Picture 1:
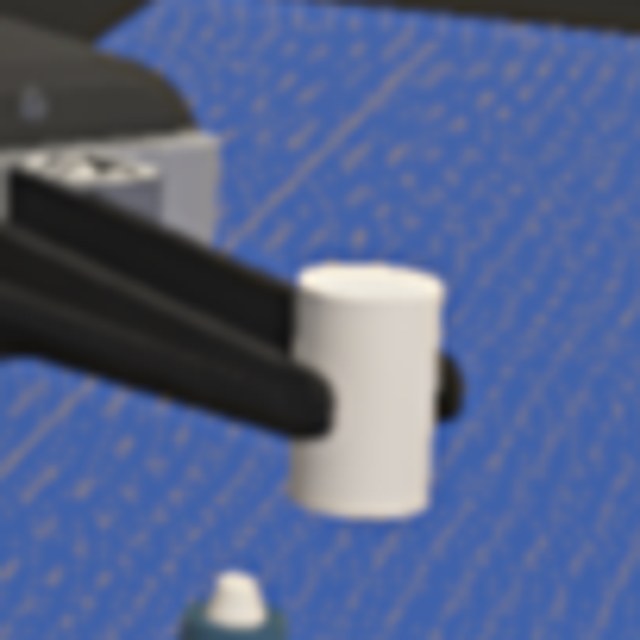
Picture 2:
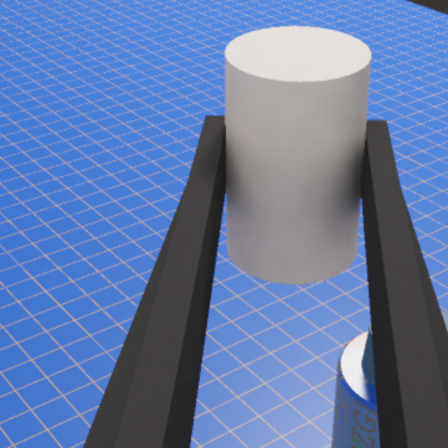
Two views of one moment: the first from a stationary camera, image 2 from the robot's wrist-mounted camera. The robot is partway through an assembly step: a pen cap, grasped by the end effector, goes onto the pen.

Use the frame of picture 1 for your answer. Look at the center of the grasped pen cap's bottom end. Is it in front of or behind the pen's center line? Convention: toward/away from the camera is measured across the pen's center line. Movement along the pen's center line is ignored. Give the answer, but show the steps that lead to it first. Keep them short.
Picture 1: bottom at [356, 499], pen at [237, 581]
Picture 2: bottom at [291, 247], pen at [419, 304]
Let g be the gap along the axis, d the offset away from picture 1's camera, and s the offset to the right in picture 1
s ≈ 15.2 mm
In picture 1 it looks 12.3 mm out along the axis: 0.95 g + 0.32 d = 12.3
In picture 2 it looks 5.5 mm out along the axis: 0.82 g - 0.5 d + 0.27 s = 5.5
Solving: g = 8.9 mm, d = 11.9 mm
Final answer: Behind
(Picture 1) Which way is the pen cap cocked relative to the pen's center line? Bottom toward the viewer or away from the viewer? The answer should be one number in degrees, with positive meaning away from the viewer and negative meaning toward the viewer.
-1
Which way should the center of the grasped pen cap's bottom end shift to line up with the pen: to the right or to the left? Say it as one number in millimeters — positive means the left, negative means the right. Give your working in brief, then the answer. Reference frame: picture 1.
Bottom at [356, 499], pen at [237, 581]
Gap along the axis ≈ 9.0 mm
Pushed straight on, it lands at [351, 561]
Its miss has a component of 112.9 px to the right
Scale that way ≈ 7.44 px/mm
Offset = 112.9 / 7.44 = 15.2 mm
Final answer: 15.2
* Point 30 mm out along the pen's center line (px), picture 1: [252, 367]
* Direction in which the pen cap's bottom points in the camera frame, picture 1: [-0.05, 0.97, 0.24]
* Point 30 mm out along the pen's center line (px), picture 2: [442, 120]
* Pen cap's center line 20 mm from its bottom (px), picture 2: [295, 124]
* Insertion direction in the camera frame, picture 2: [-0.01, 0.88, 0.48]
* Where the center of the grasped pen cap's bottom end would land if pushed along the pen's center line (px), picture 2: [289, 298]
